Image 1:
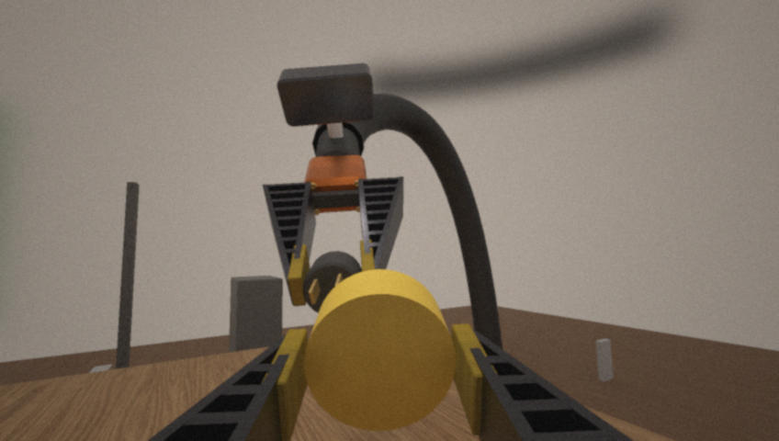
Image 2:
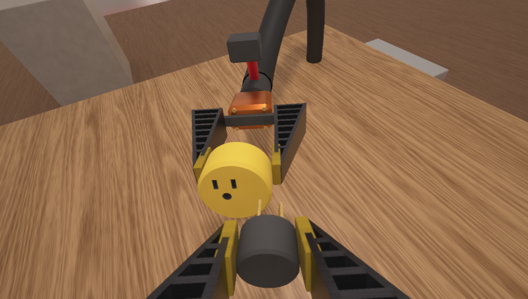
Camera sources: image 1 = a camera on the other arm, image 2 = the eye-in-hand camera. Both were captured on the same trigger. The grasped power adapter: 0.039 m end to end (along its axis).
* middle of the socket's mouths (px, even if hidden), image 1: (392, 317)
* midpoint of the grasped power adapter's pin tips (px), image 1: (327, 304)
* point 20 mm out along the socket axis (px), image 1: (390, 298)
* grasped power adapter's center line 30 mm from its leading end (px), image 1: (335, 281)
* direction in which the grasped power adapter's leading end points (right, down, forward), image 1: [0.04, 0.20, -0.98]
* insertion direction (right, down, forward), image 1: [0.04, 0.19, -0.98]
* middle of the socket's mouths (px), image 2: (225, 190)
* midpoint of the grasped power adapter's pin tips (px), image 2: (268, 210)
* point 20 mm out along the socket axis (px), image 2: (219, 212)
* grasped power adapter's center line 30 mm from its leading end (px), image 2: (267, 254)
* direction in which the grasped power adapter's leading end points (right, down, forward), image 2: [0.04, -0.52, 0.85]
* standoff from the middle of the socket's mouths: 17.9 mm
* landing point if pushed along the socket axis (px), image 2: (269, 190)
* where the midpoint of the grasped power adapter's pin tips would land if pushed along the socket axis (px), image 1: (321, 323)
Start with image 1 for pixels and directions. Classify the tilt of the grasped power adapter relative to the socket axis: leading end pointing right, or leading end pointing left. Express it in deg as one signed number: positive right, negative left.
0
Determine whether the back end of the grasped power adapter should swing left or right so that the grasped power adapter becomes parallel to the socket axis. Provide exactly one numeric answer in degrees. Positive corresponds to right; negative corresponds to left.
0
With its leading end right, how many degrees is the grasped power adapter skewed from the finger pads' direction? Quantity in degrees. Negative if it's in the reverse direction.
-4
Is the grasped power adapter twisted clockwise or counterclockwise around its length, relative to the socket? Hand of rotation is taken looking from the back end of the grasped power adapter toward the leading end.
clockwise
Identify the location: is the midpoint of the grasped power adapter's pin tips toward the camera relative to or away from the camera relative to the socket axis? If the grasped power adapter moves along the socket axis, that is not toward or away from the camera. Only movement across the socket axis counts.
away
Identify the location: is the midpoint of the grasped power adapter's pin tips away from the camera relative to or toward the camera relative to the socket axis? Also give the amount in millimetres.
away, 5.6 mm
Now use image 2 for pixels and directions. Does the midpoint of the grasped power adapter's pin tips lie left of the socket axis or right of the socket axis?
right
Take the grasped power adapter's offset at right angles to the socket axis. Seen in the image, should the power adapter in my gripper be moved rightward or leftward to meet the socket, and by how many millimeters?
Leftward, 29.4 mm
